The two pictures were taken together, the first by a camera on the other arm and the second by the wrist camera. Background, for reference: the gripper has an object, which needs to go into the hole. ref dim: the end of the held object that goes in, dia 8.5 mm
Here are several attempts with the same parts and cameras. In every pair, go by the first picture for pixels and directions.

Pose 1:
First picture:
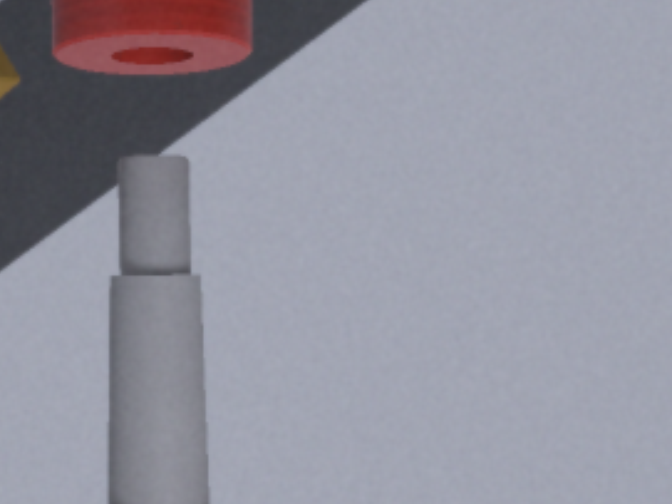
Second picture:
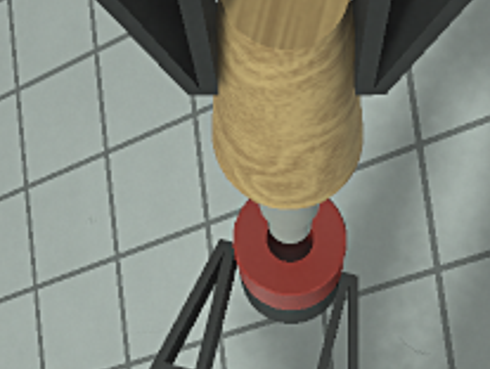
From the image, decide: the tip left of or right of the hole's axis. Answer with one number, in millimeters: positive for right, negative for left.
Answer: 0.0

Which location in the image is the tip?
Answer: [153, 158]

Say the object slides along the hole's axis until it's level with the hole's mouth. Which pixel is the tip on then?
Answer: [152, 56]

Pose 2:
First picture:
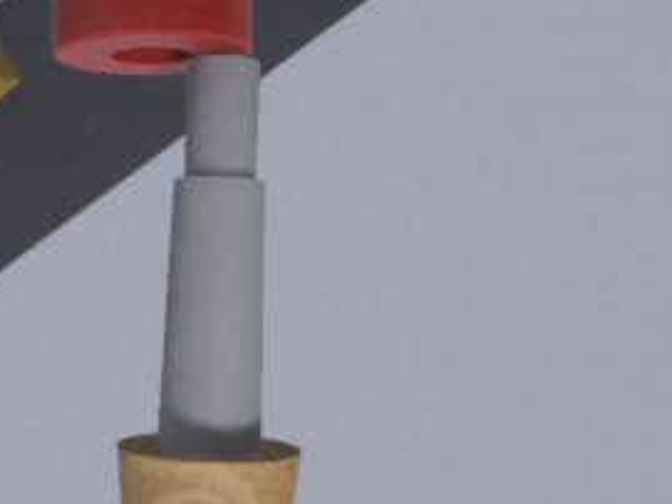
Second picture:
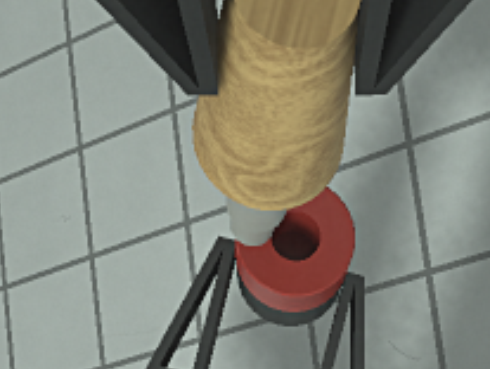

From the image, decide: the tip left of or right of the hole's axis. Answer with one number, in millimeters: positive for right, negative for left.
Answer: 8.5

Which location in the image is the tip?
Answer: [224, 61]

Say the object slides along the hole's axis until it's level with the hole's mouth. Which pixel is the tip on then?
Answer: [224, 54]

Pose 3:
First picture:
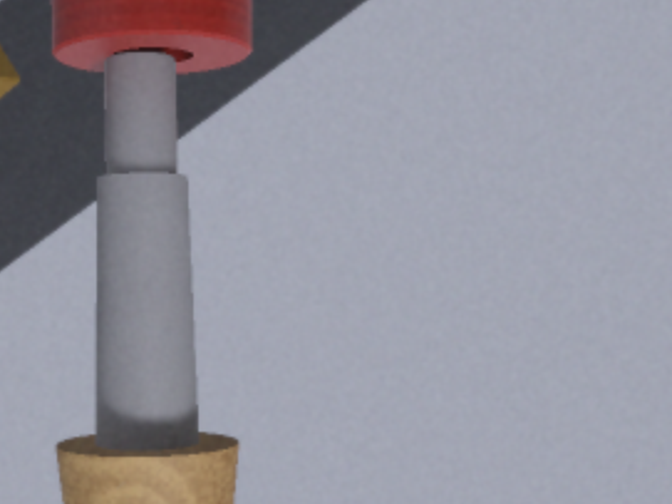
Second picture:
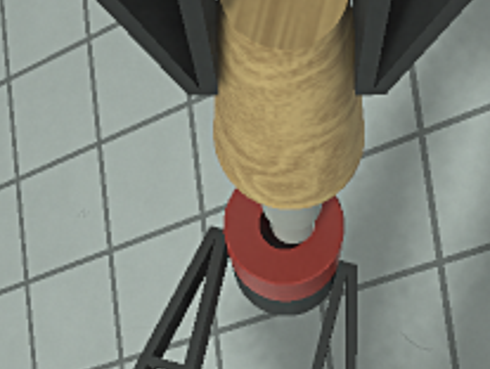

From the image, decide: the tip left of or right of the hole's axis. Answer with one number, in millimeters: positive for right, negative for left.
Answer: -1.5

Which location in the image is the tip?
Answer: [139, 59]

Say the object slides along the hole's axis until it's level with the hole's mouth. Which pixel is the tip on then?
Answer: [139, 57]

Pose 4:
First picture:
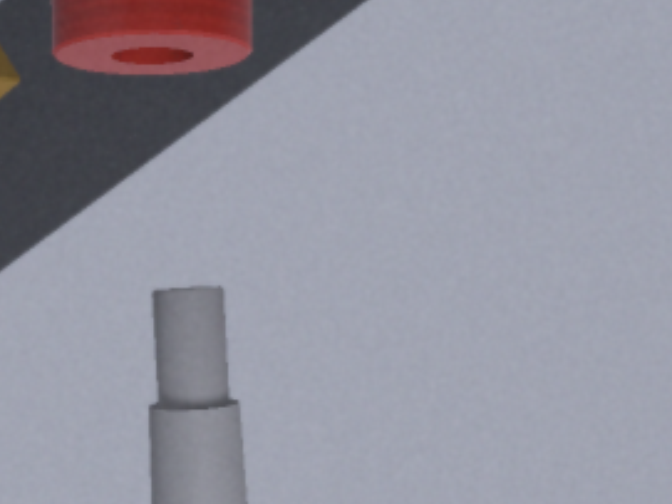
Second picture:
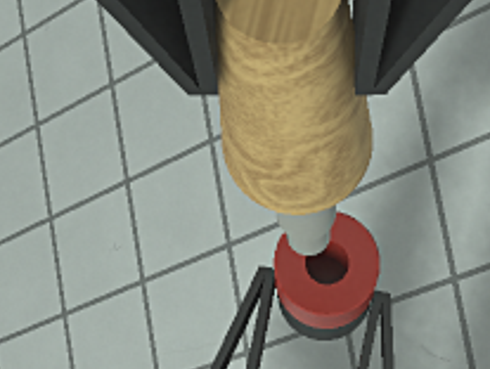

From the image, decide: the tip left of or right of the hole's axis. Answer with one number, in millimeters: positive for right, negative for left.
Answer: 3.8

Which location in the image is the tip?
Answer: [187, 288]

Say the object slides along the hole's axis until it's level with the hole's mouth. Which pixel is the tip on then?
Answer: [184, 51]

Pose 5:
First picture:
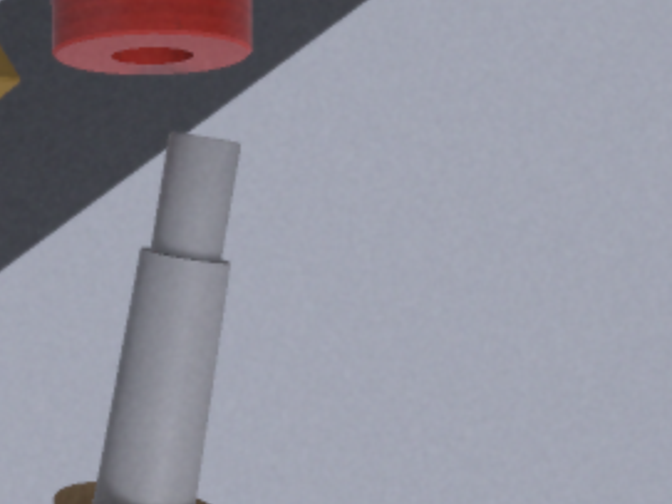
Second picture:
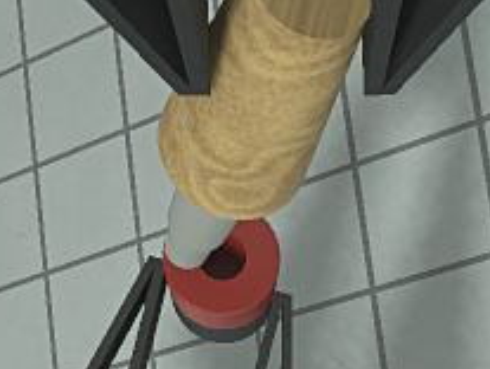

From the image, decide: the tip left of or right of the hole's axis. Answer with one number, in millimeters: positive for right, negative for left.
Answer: 6.1

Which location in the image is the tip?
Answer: [205, 137]

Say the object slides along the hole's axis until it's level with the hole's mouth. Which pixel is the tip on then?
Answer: [204, 50]
